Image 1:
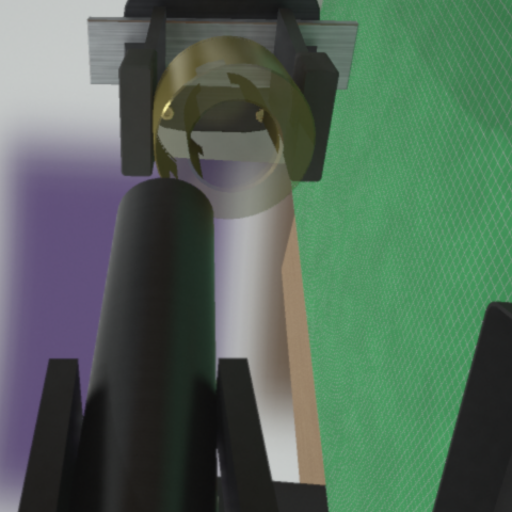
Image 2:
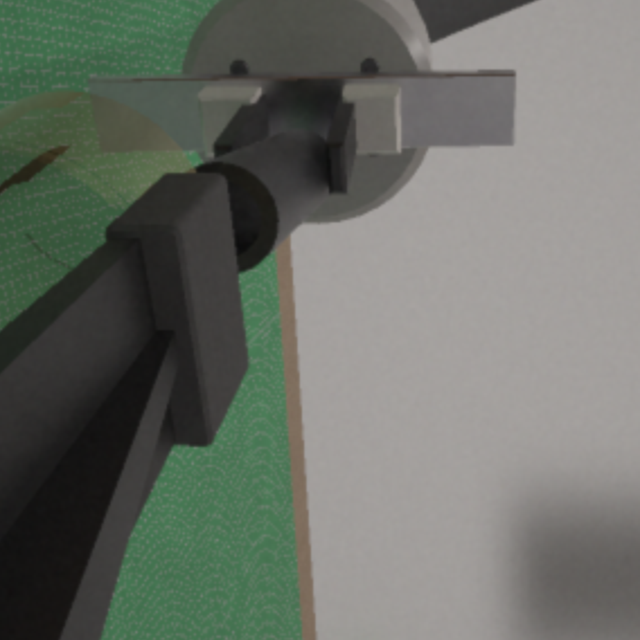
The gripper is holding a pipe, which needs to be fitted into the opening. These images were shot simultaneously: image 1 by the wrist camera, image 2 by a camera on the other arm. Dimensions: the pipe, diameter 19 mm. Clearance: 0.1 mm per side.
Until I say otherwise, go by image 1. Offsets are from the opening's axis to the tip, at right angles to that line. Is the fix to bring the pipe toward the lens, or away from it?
Toward the lens, 5.0 mm.

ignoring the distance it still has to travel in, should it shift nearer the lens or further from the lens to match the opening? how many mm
nearer the lens, 5.0 mm

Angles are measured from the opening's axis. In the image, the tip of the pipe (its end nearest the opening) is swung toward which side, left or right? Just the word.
right

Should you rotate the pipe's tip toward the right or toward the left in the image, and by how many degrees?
Toward the left, 6.0°

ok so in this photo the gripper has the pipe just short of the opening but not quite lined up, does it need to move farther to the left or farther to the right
farther to the right

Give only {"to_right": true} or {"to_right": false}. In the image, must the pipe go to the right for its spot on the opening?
{"to_right": true}

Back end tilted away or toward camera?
away
